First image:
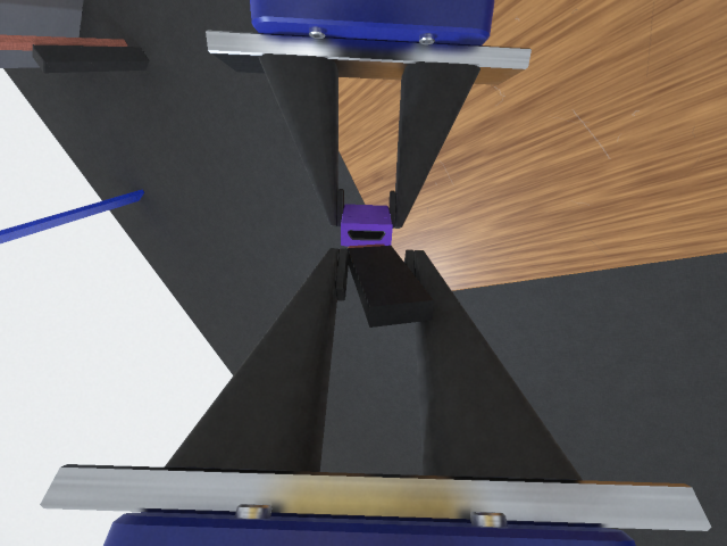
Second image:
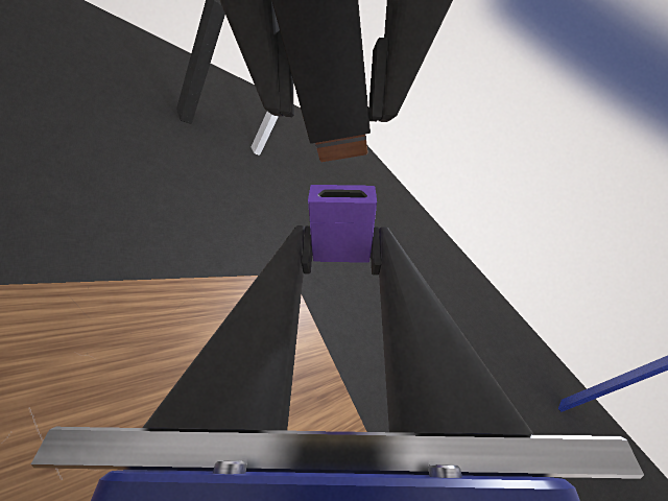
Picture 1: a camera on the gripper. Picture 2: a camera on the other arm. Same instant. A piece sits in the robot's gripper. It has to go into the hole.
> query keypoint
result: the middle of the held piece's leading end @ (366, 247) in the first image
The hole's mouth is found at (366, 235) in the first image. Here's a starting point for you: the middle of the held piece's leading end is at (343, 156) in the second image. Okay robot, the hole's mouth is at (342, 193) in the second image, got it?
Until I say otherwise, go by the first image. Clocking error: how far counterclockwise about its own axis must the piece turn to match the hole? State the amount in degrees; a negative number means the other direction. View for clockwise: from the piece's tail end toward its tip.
-2

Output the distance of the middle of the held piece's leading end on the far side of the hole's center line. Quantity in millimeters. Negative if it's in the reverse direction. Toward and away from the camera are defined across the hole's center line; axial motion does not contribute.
0

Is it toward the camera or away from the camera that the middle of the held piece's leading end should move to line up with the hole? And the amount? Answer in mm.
0 mm

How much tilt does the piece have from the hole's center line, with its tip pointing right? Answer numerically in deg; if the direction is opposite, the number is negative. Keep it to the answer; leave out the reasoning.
-10

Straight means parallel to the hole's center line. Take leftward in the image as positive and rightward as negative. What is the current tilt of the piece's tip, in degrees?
10°

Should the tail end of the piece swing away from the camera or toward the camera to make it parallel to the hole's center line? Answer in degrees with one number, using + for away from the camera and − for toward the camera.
4

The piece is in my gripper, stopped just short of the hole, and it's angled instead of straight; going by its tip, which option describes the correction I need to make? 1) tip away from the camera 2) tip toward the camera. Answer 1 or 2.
2
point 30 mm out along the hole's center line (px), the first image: (367, 275)
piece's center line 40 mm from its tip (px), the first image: (399, 309)
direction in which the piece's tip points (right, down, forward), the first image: [-0.20, -0.42, 0.88]
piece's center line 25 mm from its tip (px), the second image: (322, 38)
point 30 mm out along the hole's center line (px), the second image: (344, 71)
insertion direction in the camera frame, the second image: [-0.01, 0.71, 0.70]
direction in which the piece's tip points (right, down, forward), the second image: [0.17, 0.65, 0.74]
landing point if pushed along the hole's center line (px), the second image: (343, 193)
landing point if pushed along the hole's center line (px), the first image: (366, 235)

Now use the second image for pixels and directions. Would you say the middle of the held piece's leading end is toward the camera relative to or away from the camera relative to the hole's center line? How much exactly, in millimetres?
0 mm
